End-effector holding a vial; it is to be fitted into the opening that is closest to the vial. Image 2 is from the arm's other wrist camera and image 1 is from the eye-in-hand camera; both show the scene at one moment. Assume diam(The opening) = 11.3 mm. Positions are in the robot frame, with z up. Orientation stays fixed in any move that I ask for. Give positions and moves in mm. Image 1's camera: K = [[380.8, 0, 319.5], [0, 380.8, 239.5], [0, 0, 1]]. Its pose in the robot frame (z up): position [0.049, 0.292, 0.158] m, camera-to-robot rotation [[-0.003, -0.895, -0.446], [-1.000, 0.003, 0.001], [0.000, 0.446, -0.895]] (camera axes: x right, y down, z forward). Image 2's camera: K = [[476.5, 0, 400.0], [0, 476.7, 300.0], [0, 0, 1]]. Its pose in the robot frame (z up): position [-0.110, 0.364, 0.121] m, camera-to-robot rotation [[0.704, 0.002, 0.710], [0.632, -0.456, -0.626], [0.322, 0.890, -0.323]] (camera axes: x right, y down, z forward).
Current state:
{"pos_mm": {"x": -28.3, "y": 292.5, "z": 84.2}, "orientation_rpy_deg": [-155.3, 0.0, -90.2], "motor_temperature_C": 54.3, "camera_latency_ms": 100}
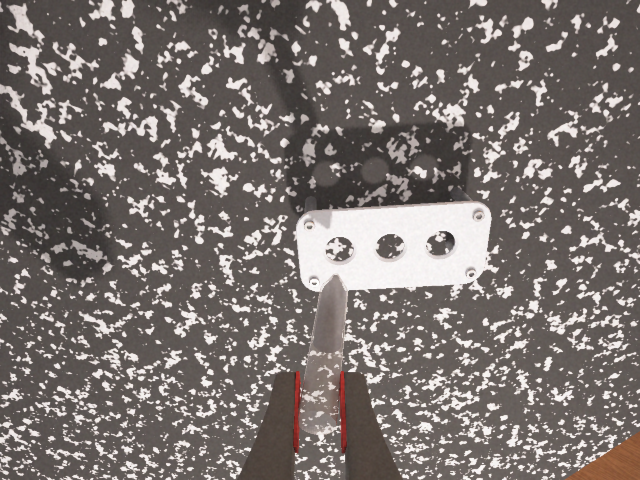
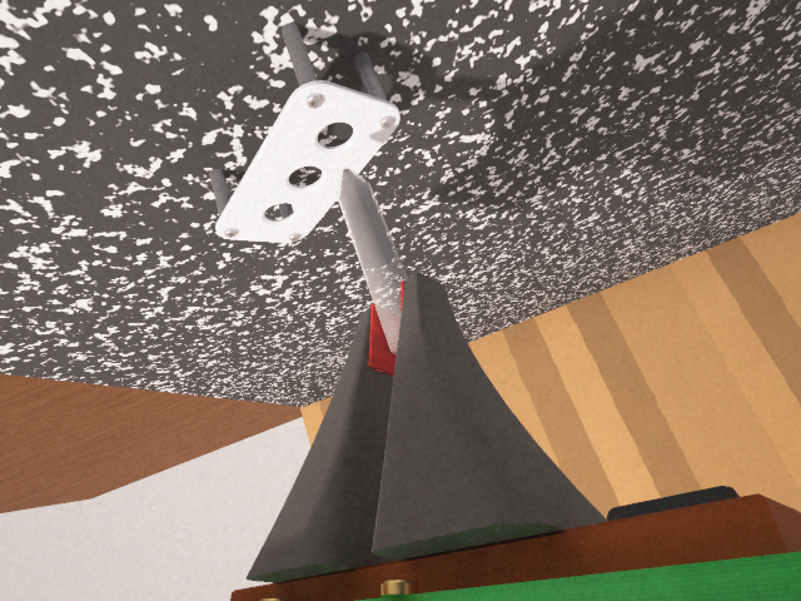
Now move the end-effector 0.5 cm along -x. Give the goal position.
{"x": -33.3, "y": 292.5, "z": 84.2}
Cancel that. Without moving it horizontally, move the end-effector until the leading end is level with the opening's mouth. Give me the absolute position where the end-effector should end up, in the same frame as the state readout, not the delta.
{"x": -28.3, "y": 292.5, "z": 70.2}
